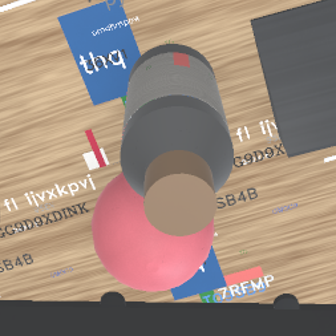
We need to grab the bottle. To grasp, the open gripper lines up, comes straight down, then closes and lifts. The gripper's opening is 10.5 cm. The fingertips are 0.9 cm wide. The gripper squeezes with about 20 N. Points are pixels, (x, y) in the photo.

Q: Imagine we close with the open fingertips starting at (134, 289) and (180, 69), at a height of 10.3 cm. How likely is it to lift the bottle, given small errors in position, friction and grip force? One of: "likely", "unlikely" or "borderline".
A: borderline
